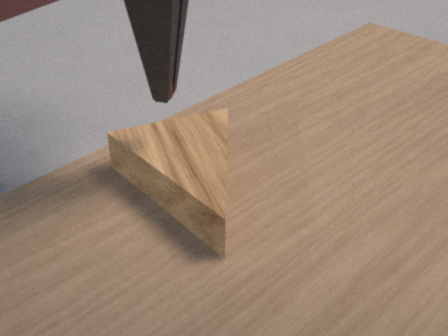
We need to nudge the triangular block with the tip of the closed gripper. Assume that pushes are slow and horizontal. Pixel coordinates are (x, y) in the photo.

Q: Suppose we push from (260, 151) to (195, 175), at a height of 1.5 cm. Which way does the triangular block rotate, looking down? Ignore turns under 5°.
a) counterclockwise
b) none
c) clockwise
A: c
